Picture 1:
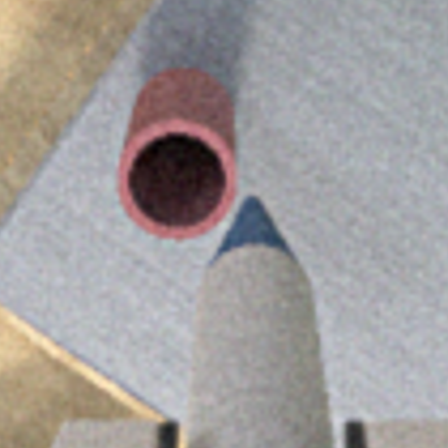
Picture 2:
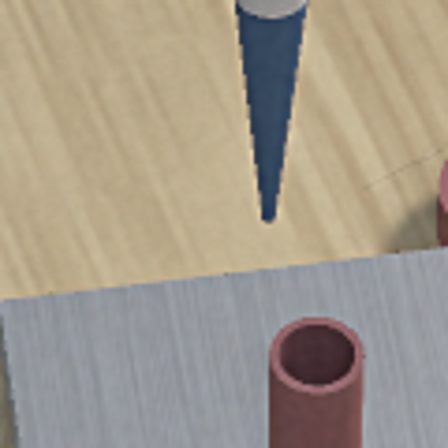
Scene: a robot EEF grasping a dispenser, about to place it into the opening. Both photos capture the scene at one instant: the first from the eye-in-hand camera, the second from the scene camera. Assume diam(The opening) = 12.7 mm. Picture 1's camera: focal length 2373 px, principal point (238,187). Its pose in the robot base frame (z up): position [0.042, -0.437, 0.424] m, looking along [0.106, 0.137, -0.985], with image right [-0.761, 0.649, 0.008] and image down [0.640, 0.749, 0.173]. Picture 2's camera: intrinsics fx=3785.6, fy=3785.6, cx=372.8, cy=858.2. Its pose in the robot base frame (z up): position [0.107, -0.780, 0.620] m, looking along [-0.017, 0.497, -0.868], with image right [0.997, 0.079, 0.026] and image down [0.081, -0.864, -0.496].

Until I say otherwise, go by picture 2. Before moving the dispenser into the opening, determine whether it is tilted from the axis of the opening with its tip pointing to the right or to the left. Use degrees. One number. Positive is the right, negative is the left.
0

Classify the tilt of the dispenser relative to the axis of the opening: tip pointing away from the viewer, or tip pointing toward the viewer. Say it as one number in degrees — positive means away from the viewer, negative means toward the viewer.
0

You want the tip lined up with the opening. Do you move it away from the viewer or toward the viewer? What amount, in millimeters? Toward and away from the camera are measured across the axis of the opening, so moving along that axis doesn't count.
5.1 mm toward

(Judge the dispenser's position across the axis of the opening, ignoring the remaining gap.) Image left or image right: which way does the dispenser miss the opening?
Image left
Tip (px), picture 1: (252,204)
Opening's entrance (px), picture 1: (177,180)
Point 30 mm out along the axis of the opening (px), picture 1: (172,224)
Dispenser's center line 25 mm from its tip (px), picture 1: (253,246)
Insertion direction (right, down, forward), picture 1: [-0.01, -0.17, 0.98]
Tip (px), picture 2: (268,217)
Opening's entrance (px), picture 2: (317,354)
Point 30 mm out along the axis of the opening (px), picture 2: (319,237)
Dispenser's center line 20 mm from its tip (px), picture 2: (269,134)
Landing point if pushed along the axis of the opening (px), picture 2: (268,329)
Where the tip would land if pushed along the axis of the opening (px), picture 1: (249,164)
